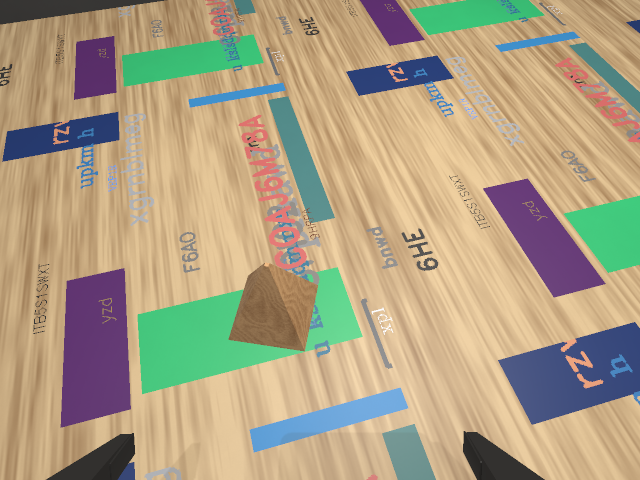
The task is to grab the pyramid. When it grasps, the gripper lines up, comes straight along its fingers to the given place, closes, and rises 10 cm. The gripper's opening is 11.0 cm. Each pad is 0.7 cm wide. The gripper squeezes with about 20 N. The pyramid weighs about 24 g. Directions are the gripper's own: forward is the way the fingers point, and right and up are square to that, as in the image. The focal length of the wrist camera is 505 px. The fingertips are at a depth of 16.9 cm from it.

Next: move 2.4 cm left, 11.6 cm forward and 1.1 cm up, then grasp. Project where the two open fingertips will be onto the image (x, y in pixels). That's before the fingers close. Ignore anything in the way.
[167, 316] and [363, 315]

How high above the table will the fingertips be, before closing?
2.7 cm

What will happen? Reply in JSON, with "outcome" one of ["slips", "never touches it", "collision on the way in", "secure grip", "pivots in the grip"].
{"outcome": "never touches it"}
